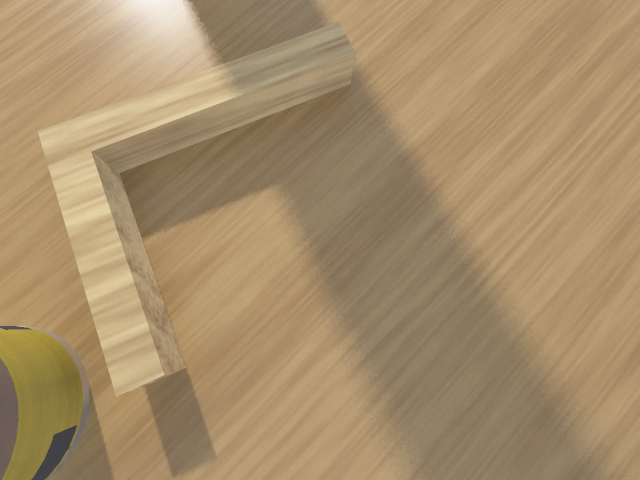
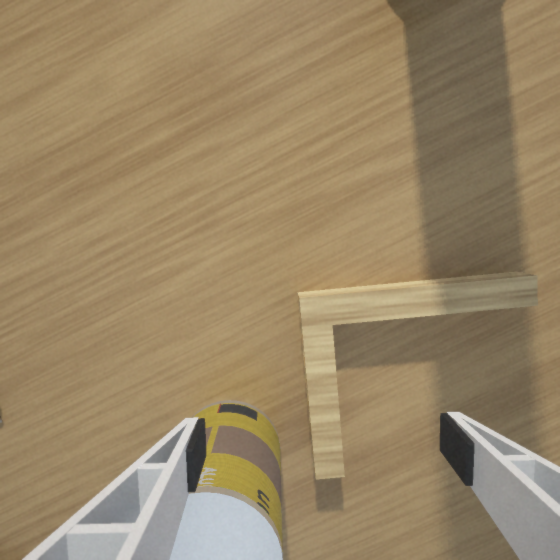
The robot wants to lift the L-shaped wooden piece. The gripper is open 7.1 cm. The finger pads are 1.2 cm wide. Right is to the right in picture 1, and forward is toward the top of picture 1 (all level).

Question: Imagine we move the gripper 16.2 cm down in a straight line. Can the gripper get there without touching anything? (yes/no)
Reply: no
